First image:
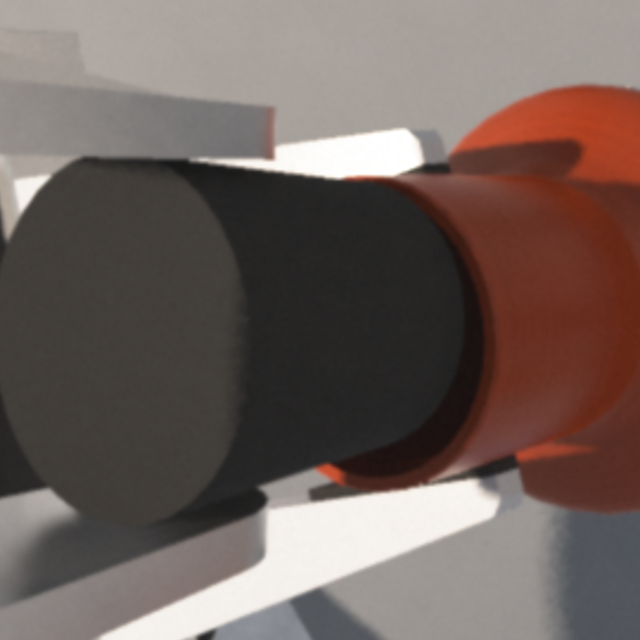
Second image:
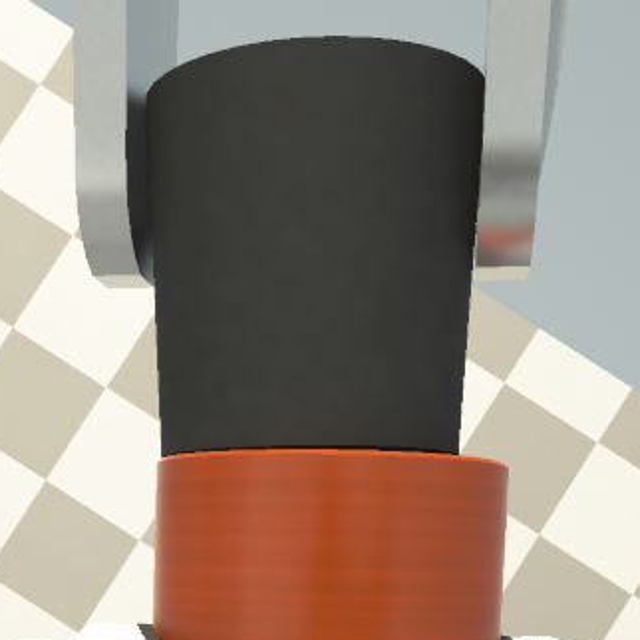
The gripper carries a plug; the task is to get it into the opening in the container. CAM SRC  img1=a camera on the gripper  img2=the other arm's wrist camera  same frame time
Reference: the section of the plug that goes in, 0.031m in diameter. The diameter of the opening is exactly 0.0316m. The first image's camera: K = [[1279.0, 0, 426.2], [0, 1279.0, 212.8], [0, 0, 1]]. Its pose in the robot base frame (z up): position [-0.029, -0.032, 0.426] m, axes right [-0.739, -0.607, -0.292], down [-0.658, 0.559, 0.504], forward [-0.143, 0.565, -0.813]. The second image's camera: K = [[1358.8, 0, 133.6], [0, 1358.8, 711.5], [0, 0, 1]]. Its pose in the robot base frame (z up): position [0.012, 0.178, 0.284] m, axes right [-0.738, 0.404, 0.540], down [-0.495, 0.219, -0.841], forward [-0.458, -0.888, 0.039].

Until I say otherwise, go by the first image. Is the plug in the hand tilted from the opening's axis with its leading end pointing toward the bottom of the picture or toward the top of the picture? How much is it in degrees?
Down, 1°

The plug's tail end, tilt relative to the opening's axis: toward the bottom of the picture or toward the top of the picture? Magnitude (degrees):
Up, 1°

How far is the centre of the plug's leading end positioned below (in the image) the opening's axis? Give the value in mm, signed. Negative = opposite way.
-2.3

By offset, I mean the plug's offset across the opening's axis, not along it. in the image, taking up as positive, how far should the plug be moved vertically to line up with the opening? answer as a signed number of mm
-2.3 mm

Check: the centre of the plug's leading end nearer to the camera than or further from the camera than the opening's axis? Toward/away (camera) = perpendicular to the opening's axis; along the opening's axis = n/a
Further

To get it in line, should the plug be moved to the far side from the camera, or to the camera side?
To the camera side, 0.7 mm.
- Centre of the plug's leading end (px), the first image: (352, 313)
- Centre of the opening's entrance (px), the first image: (362, 333)
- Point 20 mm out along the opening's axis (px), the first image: (236, 353)
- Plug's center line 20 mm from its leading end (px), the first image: (224, 326)
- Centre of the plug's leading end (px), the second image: (307, 457)
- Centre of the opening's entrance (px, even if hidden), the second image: (330, 463)
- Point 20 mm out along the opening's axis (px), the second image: (338, 258)
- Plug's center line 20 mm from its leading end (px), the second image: (311, 251)
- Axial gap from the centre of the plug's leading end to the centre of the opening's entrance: 0.5 mm
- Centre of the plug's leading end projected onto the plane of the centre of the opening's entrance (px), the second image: (307, 462)
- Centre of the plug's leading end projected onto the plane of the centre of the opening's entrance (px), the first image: (354, 313)
